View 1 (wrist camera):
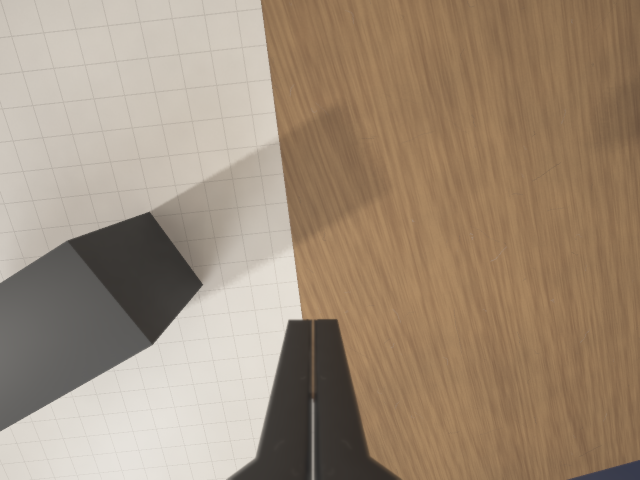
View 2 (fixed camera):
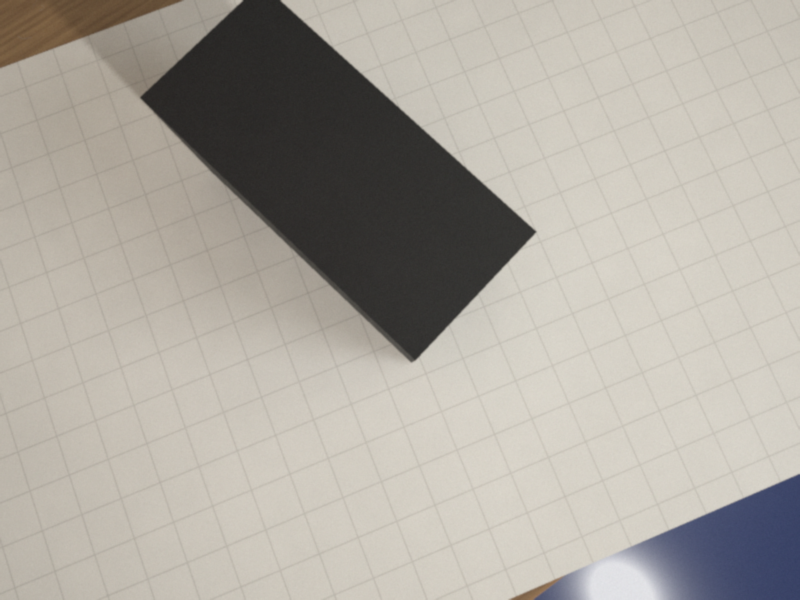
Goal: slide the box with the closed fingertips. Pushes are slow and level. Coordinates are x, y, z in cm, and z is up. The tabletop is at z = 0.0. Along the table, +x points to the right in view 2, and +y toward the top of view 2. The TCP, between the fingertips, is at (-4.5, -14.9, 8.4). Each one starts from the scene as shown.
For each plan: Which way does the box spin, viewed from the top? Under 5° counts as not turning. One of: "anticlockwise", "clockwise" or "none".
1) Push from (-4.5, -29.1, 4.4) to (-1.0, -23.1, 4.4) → clockwise
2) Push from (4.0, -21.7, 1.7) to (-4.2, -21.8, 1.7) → anticlockwise
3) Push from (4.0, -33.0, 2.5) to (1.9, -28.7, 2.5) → none
